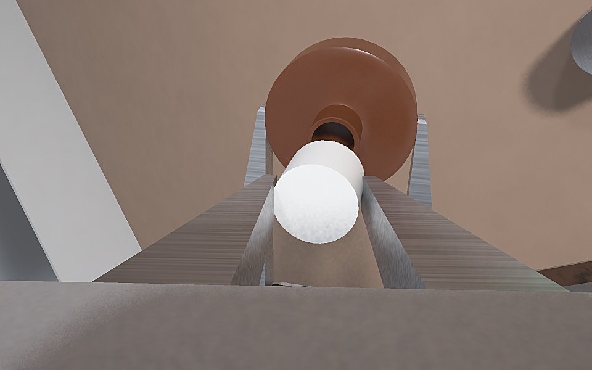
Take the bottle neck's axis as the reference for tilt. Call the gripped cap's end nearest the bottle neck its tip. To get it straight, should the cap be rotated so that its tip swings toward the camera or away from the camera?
Toward the camera
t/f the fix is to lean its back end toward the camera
false
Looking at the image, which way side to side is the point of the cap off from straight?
Right
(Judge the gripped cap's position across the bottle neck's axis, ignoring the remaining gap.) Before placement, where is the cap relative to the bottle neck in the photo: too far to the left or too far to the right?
It's too far to the right.
